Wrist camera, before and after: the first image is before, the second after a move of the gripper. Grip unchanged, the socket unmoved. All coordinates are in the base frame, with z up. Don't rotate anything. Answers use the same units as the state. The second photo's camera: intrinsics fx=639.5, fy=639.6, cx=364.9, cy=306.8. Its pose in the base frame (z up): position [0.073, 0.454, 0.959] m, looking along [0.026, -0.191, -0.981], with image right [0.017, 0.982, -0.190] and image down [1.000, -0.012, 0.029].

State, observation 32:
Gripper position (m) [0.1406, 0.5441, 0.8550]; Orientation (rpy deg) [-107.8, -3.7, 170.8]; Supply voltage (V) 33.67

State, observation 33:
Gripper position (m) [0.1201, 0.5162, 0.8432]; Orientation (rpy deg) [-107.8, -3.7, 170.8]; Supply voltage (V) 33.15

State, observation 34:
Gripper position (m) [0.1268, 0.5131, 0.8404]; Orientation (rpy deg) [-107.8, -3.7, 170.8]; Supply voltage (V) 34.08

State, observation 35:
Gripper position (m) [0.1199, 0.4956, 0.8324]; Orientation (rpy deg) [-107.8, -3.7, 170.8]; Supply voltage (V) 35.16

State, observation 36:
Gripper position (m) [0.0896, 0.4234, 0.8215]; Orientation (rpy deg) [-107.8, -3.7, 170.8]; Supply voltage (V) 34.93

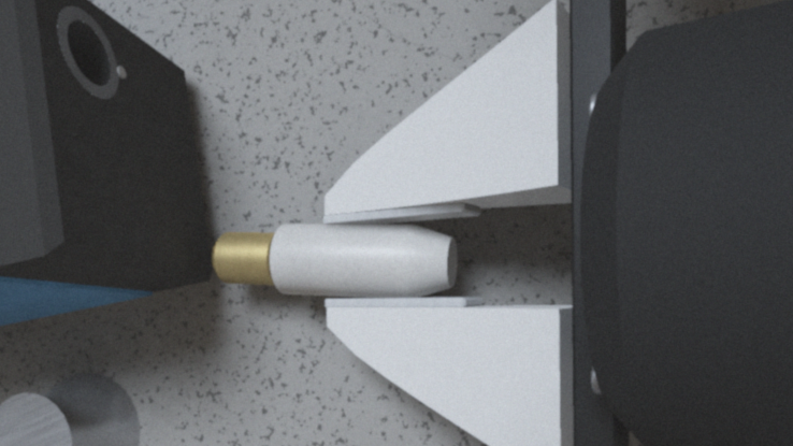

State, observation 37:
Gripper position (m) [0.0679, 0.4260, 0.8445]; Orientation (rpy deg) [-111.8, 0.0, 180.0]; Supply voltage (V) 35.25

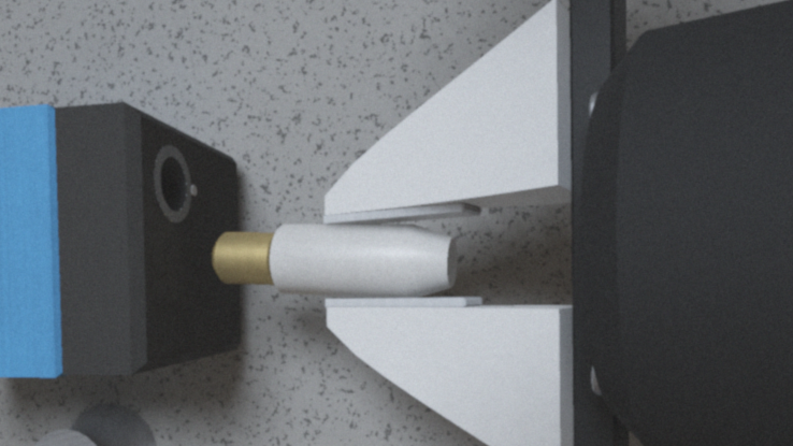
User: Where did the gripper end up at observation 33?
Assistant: [0.1201, 0.5162, 0.8432]
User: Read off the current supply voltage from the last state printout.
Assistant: 35.25 V
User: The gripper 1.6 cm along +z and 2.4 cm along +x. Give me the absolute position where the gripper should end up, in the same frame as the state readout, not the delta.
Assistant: [0.0919, 0.4260, 0.8605]
